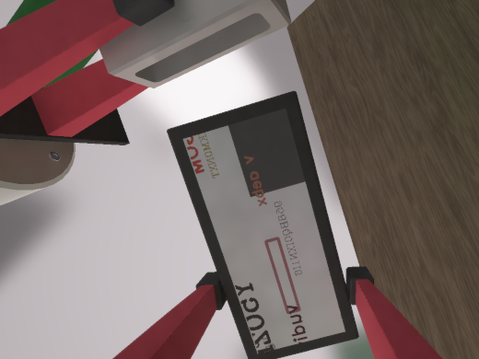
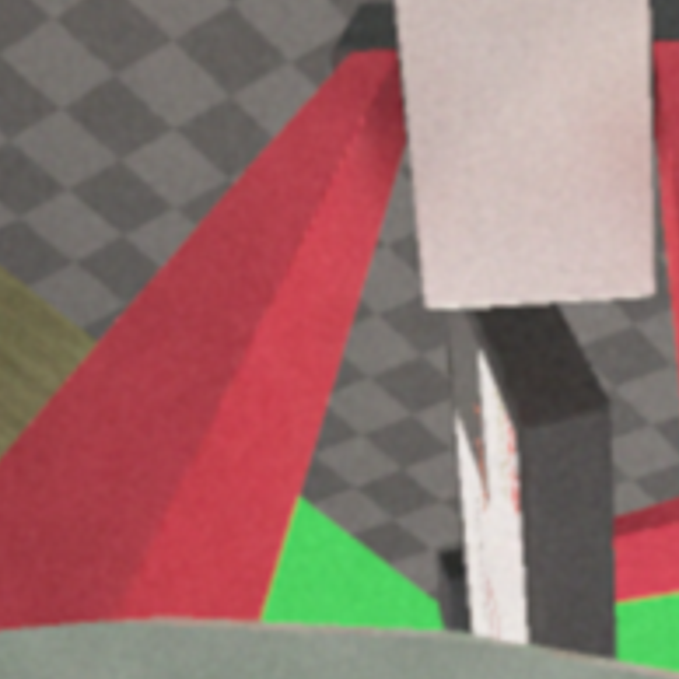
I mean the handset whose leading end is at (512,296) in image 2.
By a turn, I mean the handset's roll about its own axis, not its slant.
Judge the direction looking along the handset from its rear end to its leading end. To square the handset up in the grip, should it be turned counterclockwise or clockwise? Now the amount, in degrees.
clockwise, 1 degree
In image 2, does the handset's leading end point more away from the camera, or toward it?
toward
